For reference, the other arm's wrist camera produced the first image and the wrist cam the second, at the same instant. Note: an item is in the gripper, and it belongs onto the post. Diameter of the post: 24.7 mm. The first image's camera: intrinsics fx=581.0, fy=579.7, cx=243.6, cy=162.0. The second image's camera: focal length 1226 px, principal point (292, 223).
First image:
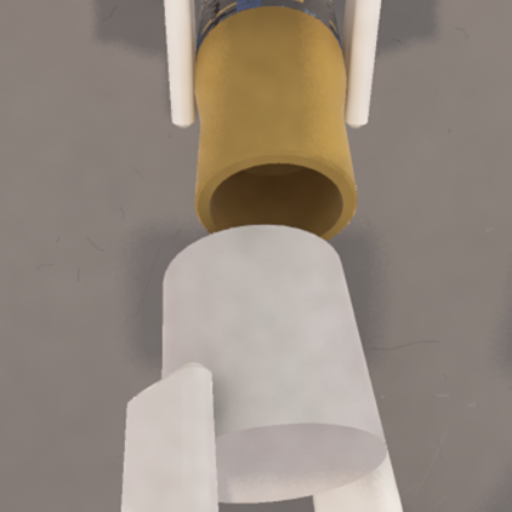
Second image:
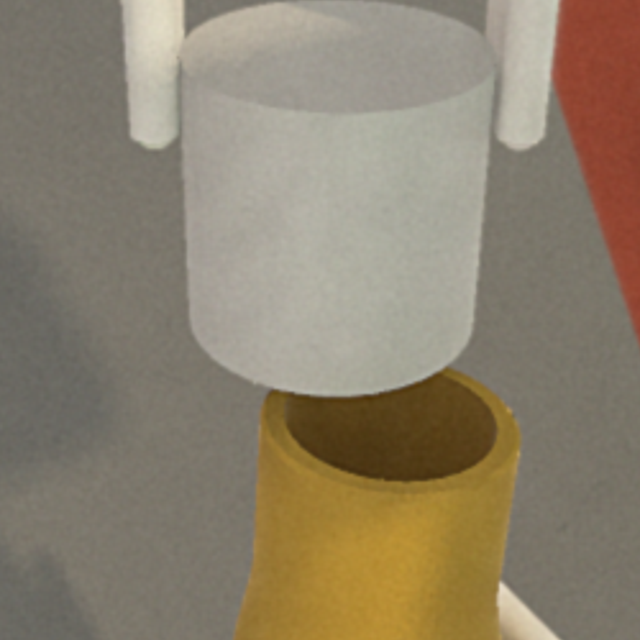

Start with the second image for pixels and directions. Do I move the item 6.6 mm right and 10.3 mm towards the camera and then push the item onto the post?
No. Swing the item's back end 2° right and 5° away from the camera, pivoting on its leading end. Then make that move, and guide it straight on.
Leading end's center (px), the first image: (253, 279)
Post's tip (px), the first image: (276, 209)
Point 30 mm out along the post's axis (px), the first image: (285, 409)
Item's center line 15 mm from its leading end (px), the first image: (263, 368)
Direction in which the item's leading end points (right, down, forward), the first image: [-0.09, -0.70, 0.71]
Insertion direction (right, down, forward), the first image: [0.00, -0.72, 0.69]
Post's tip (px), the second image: (390, 417)
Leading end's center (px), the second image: (331, 313)
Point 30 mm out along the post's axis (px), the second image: (419, 118)
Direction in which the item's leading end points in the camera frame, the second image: [0.00, 0.88, 0.48]
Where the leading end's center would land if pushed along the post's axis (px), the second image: (327, 356)
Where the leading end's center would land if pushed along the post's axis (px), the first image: (252, 253)

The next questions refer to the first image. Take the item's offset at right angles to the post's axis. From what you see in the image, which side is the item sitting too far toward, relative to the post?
The left

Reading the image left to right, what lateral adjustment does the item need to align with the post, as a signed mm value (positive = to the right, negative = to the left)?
+3.9 mm

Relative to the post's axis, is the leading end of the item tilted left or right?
Left

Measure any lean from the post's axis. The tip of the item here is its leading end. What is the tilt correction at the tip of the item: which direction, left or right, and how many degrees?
Right, 5°
